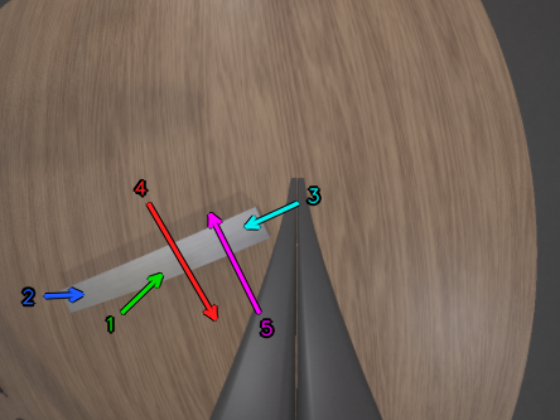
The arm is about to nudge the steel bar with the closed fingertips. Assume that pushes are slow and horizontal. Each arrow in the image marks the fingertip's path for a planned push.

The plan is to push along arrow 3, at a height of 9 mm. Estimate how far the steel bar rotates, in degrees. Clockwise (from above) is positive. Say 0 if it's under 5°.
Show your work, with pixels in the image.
The push goes from (297, 203) to (246, 226).
In the image, it goes mostly left.
The center of mass is at (145, 270).
The push's line passes through the center of mass.
Pushing left, through the center of mass, slides it with almost no turn.
Answer: 0
